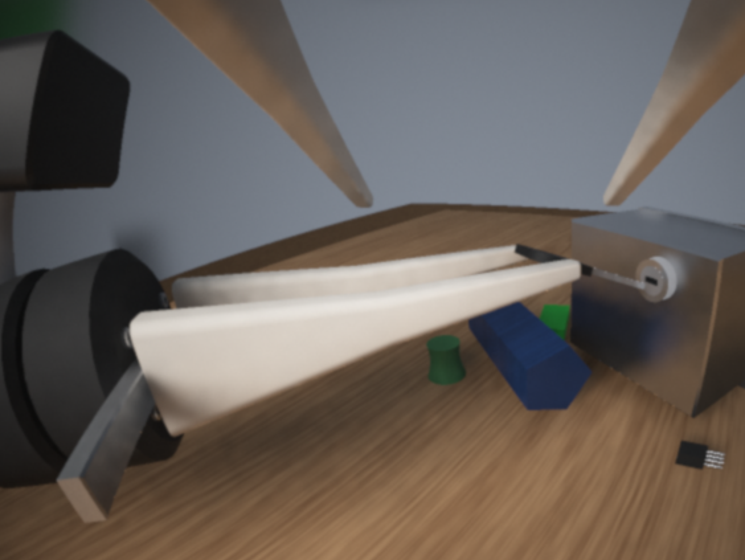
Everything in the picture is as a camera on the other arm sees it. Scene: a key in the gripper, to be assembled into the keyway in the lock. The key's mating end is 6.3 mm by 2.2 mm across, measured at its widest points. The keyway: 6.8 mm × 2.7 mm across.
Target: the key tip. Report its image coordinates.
(643, 286)
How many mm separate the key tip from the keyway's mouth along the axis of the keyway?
5.7 mm
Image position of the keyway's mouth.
(651, 280)
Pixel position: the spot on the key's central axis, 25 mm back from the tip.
(593, 271)
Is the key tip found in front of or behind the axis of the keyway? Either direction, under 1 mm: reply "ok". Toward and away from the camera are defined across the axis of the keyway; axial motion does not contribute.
ok
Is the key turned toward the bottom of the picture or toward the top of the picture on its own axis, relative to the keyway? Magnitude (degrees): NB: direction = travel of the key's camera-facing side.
Unclear from this view: somewhere between 7.0 degrees up and 21.0 degrees down. I'd look again from closer, or from another side.
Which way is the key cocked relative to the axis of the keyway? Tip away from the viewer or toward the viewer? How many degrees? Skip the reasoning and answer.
0.9 degrees toward
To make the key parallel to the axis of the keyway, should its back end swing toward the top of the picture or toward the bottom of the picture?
Down
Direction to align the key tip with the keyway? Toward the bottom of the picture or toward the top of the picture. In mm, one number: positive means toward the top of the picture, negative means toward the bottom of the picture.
1.0
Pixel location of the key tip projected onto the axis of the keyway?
(642, 283)
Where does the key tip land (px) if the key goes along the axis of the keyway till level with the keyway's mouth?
(652, 283)
